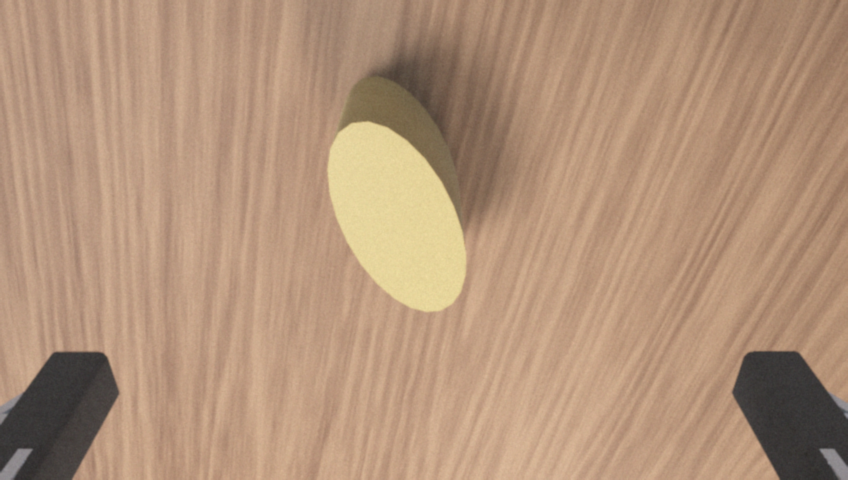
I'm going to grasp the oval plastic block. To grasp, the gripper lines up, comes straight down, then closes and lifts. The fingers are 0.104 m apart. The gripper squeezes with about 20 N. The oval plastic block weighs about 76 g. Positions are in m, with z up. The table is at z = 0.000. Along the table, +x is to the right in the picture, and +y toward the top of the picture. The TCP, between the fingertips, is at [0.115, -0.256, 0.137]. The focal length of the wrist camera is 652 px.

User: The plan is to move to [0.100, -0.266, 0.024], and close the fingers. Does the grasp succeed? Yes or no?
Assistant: Yes

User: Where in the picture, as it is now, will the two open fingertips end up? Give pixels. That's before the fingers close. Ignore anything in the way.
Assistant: [217, 151] and [540, 150]

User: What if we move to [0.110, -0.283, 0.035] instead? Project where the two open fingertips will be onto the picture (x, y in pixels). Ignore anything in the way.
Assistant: [246, 214] and [568, 214]

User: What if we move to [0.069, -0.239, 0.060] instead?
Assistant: [39, 110] and [449, 110]

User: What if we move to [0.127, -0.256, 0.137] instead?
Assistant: [185, 373] and [806, 372]

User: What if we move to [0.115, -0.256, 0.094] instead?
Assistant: [192, 240] and [658, 239]

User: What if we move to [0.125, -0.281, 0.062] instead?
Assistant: [276, 256] and [641, 256]
